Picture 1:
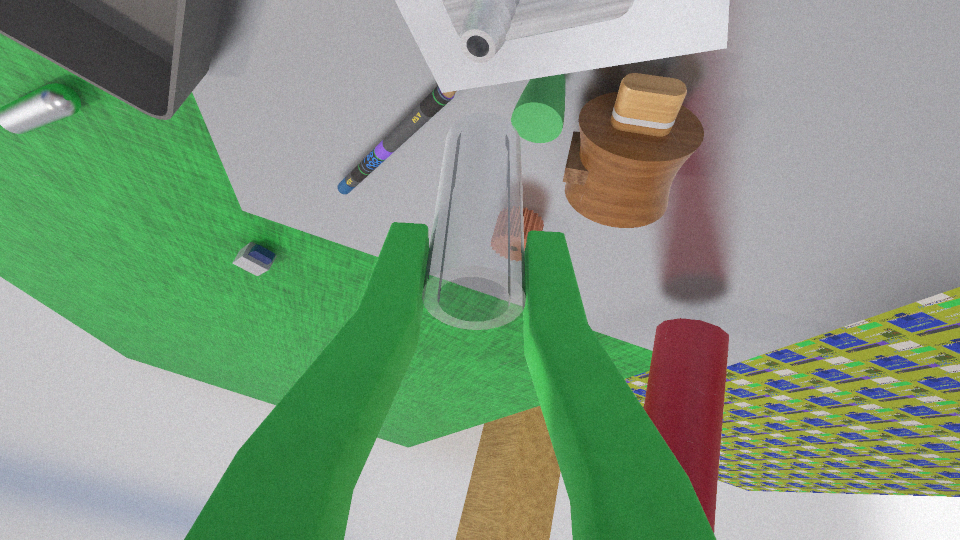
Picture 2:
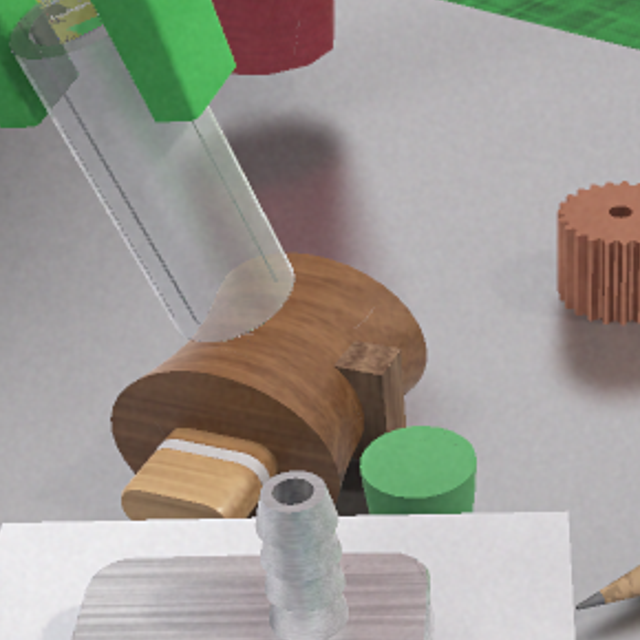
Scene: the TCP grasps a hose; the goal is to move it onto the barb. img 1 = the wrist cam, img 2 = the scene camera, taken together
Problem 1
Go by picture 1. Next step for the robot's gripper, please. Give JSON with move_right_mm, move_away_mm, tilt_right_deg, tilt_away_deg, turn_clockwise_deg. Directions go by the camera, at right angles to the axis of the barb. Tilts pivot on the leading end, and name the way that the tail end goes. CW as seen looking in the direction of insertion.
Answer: {"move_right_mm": -9.1, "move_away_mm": -2.5, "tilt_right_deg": -8, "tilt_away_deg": 16, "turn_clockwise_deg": 0}
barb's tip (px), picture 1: [477, 46]
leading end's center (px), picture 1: [483, 145]
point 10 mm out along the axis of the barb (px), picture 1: [466, 73]
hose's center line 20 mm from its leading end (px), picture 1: [479, 205]
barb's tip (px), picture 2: [293, 491]
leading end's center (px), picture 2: [234, 298]
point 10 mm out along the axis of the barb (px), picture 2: [285, 431]
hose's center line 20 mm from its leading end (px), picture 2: [167, 176]
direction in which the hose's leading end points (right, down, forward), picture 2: [0.30, 0.68, 0.66]
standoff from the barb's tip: 26 mm
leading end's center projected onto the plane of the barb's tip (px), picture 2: [257, 457]
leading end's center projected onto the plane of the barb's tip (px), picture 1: [509, 69]
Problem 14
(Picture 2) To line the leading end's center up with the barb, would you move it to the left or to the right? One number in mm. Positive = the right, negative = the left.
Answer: 4
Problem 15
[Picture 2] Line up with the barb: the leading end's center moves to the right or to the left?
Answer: right
